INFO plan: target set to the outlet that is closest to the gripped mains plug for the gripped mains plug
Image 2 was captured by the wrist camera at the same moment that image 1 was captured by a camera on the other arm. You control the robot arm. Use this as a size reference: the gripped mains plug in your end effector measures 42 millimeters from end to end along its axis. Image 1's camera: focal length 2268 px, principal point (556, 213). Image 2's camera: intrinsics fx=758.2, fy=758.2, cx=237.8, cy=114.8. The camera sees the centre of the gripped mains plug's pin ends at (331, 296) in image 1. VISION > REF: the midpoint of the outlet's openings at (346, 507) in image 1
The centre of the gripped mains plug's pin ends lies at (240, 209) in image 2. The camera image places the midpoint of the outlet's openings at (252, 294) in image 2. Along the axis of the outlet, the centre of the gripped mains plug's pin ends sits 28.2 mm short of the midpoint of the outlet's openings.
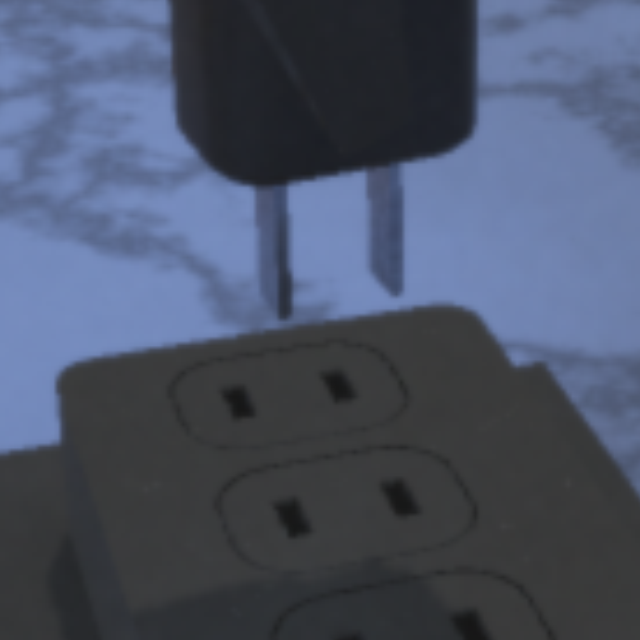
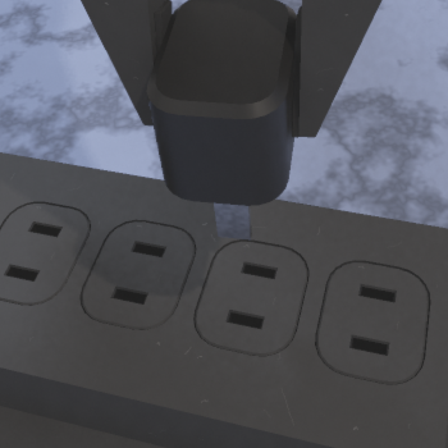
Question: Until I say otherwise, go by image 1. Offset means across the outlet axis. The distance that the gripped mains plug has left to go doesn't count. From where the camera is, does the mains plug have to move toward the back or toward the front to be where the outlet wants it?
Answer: back
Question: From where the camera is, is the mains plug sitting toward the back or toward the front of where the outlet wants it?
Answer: front
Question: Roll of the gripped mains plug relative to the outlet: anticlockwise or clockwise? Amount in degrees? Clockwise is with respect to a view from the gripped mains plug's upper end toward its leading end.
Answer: Anticlockwise, 6°
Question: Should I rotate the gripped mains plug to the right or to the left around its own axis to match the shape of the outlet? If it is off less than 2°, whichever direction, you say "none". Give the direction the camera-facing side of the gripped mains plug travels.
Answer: Left
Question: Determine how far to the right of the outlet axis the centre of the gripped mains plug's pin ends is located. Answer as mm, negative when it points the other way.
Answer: -0.9
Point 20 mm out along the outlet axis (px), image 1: (342, 354)
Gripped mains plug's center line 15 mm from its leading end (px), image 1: (327, 170)
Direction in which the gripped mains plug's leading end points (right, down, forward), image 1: [-0.02, 0.90, 0.44]
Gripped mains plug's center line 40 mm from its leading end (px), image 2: (225, 55)
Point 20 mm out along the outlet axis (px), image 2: (247, 241)
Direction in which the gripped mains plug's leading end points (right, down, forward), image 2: [0.06, 0.70, 0.71]
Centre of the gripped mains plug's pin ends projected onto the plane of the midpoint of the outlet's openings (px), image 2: (247, 287)
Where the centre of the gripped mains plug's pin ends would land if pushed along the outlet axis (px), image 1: (338, 516)
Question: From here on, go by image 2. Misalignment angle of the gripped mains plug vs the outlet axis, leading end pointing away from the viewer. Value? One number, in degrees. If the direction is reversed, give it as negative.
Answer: 0
